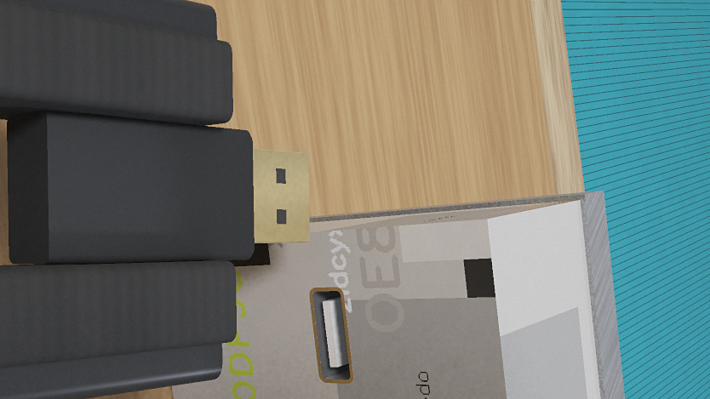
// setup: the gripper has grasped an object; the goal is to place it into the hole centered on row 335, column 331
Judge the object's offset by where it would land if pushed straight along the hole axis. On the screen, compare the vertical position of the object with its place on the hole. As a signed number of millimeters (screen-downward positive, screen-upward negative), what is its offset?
-19.6 mm
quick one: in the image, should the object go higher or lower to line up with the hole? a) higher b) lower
b
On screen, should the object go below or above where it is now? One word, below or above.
below
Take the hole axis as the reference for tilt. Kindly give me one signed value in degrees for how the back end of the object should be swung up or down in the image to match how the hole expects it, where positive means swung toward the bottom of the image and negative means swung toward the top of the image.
+7°
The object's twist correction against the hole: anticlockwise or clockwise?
The twist correction is anticlockwise.
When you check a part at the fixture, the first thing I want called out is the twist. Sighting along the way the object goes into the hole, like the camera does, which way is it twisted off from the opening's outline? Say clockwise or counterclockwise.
clockwise
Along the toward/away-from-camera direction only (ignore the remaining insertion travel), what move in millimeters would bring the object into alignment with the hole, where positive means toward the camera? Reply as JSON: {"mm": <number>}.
{"mm": -5.4}
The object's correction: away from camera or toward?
Away from the camera.
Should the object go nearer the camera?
No
